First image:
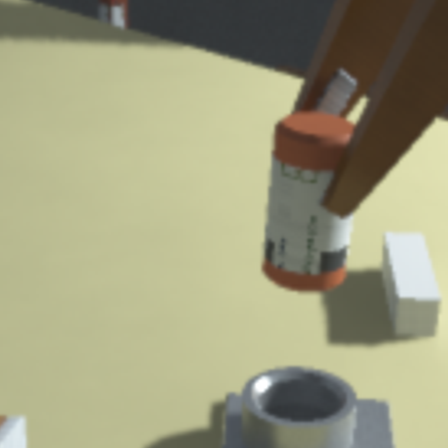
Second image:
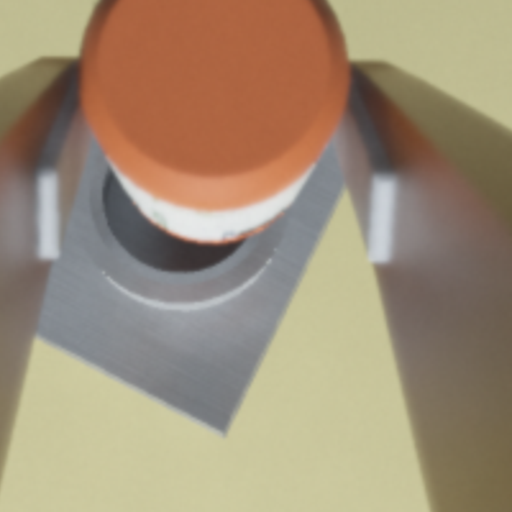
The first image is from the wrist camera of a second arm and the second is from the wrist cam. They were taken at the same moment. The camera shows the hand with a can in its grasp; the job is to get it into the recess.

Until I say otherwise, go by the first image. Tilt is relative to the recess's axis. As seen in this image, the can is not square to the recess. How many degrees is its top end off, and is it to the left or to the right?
3 degrees, to the right

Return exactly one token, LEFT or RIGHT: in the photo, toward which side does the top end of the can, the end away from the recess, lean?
RIGHT

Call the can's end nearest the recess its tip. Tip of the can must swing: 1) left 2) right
2

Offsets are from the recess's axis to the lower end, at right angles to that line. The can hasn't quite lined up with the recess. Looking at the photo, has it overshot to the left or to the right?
It has overshot to the left.

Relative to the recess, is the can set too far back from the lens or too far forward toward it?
Too far back from the lens, 4.8 mm.
